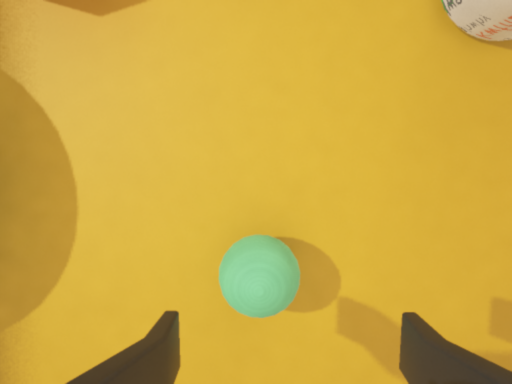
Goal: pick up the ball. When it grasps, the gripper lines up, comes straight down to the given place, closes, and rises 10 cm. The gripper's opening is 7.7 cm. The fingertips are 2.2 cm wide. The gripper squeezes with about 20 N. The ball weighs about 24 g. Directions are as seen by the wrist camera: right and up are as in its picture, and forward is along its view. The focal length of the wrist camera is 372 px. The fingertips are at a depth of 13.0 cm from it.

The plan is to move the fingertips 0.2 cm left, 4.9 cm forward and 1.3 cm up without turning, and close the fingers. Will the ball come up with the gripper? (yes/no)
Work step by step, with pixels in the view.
Open fingertips: [195, 272] and [356, 273]
Their height above the table: 3.7 cm
Way in: clear.
The fingers overlap it by 0.5 cm from their tips.
They meet a corner or a slope.
That's too steep for friction to hold.
Answer: no

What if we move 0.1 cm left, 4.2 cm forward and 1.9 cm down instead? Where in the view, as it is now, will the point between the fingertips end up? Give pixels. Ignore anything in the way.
[280, 345]

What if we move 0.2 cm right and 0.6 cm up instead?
[293, 323]

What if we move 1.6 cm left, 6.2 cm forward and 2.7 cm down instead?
[248, 344]

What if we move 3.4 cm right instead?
[386, 340]

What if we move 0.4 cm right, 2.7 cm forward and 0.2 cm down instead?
[293, 319]

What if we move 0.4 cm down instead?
[289, 353]

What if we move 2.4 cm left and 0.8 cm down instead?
[219, 364]

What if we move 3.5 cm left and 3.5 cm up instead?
[190, 240]
